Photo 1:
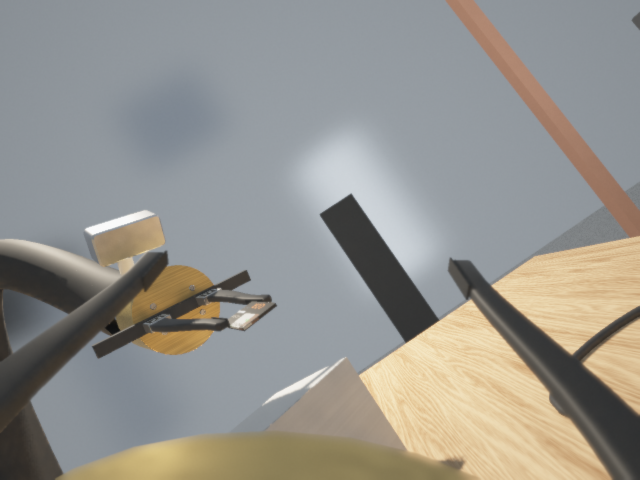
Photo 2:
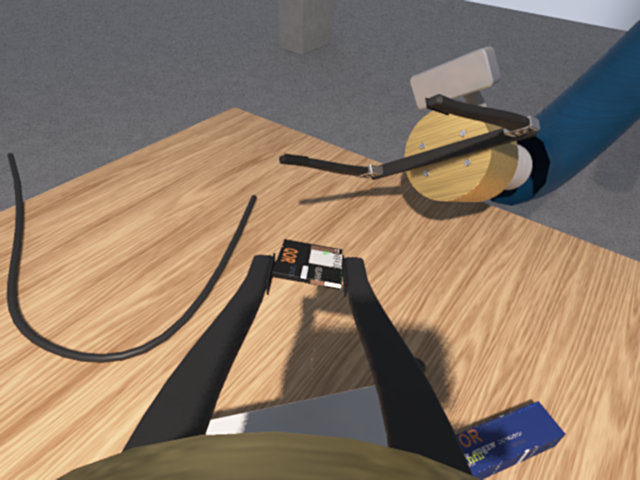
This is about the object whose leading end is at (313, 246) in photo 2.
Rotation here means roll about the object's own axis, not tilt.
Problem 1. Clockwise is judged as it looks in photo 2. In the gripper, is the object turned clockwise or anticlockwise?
clockwise
